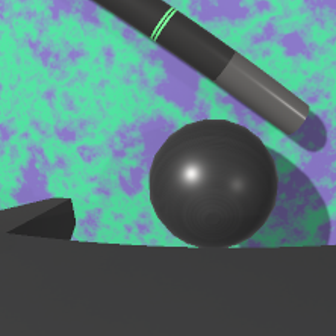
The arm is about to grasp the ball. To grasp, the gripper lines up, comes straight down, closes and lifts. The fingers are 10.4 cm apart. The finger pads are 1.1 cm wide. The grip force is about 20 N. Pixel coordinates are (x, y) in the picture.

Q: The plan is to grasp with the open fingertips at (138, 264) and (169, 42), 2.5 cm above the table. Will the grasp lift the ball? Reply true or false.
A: false
